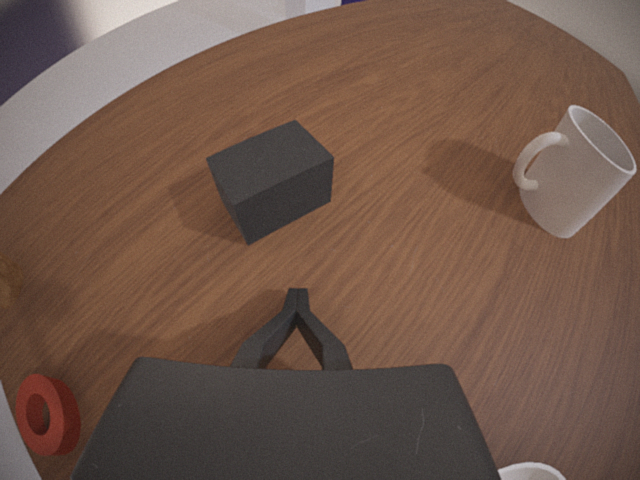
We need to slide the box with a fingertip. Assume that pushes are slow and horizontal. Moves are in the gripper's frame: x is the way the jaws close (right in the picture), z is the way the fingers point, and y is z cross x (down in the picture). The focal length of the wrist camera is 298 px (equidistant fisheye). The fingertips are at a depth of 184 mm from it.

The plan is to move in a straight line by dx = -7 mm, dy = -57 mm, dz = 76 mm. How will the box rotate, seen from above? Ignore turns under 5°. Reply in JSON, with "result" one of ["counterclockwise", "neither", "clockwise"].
{"result": "counterclockwise"}
